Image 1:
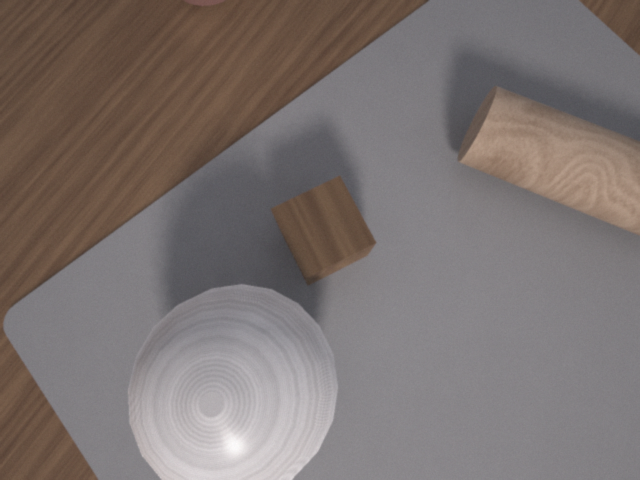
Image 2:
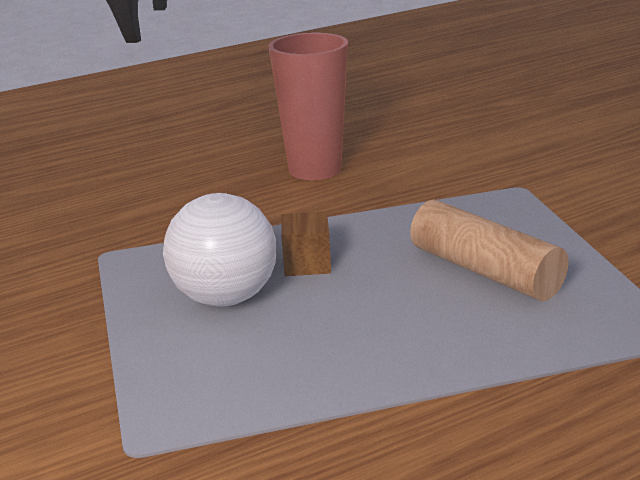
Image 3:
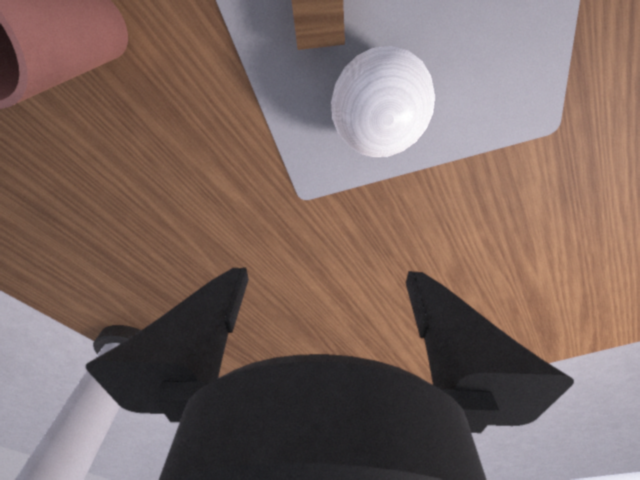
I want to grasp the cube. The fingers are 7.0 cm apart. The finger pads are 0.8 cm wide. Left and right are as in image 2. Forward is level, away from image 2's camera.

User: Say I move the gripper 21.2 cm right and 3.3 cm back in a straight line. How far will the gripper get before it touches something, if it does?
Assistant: All the way
